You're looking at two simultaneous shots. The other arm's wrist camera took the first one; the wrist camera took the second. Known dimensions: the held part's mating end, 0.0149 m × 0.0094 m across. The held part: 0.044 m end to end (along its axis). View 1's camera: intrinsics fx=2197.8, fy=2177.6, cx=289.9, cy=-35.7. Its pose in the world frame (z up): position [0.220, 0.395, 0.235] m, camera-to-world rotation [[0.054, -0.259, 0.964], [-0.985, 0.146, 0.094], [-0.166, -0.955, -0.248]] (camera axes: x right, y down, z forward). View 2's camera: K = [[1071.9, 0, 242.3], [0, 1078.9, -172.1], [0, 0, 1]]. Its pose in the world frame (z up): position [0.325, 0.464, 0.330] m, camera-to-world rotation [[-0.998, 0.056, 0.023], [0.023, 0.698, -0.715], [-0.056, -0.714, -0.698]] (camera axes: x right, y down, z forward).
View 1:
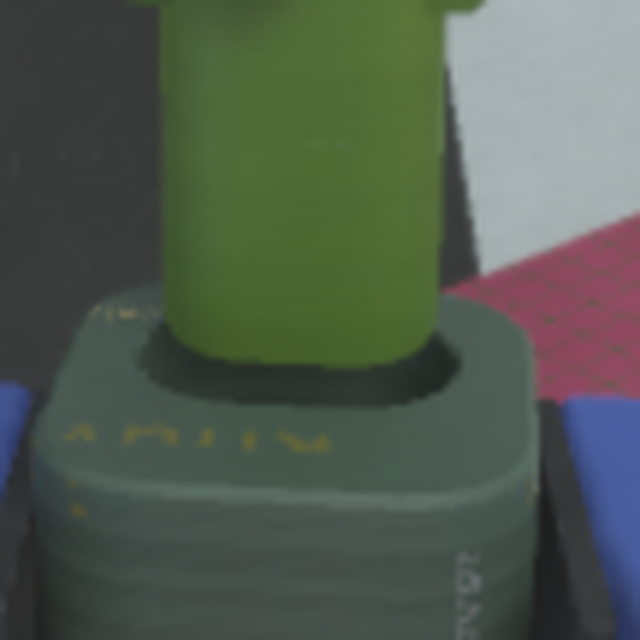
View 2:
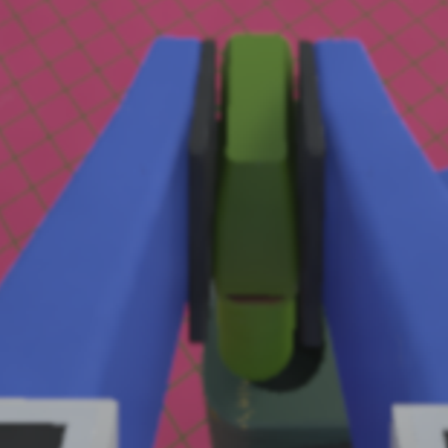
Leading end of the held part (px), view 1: (300, 324)
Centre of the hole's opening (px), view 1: (297, 355)
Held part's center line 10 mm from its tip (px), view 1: (301, 156)
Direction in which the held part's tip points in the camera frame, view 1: [-0.01, 0.95, 0.32]
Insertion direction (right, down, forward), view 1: [-0.01, 0.97, 0.26]
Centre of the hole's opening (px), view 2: (278, 327)
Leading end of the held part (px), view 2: (255, 326)
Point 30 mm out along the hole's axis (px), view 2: (268, 177)
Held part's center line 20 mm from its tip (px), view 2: (255, 230)
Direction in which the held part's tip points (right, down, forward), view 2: [0.00, 0.83, 0.56]
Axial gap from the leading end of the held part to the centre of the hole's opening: 0.4 mm
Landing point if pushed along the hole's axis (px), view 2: (255, 328)
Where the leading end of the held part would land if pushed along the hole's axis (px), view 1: (300, 331)

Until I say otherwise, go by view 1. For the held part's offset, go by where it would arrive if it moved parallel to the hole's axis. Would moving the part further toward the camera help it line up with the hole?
Yes

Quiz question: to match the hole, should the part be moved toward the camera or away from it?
Toward it

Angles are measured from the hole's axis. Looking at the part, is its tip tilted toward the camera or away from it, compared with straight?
away

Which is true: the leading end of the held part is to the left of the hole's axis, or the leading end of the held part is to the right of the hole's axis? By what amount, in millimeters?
0.1 mm right
